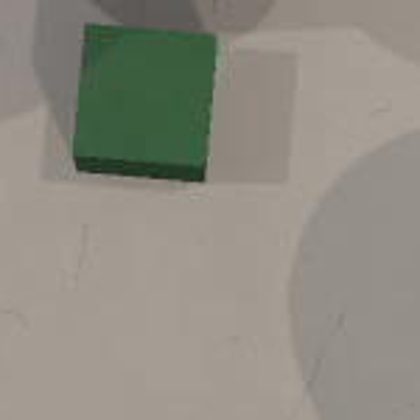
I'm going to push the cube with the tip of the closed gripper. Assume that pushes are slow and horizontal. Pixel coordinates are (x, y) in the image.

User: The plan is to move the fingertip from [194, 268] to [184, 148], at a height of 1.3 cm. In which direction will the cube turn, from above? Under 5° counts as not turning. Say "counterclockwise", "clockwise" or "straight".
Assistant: counterclockwise

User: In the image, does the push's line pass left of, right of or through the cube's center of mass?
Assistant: Right of it

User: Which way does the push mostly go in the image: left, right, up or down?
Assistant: up
